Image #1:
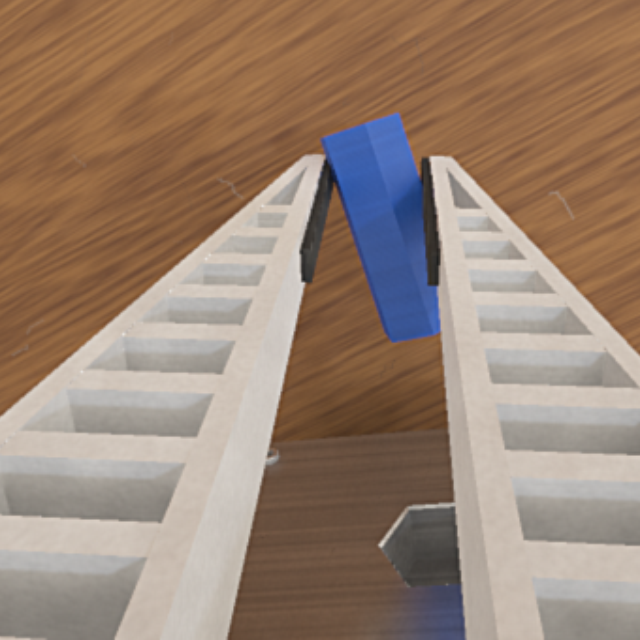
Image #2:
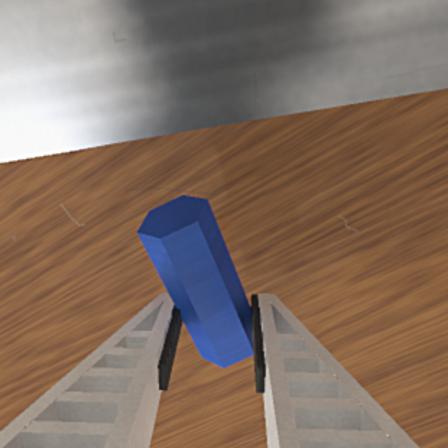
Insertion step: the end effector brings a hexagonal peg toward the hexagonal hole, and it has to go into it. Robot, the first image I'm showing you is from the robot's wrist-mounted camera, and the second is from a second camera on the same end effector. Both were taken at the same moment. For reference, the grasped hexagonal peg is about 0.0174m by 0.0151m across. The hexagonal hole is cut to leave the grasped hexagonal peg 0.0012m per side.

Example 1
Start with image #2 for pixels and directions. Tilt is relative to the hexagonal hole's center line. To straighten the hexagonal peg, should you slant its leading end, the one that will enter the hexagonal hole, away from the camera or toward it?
away
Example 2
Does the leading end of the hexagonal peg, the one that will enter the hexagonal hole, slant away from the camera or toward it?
toward
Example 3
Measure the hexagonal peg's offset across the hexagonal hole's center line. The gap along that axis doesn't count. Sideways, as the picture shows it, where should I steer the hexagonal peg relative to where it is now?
Further left
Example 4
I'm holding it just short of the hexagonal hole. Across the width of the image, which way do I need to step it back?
To the left.
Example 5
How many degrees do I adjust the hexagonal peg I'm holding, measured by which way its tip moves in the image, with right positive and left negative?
12°
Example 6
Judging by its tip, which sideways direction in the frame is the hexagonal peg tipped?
Left
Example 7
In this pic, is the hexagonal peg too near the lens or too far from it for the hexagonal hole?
Too far
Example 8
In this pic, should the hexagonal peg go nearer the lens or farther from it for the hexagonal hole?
Nearer
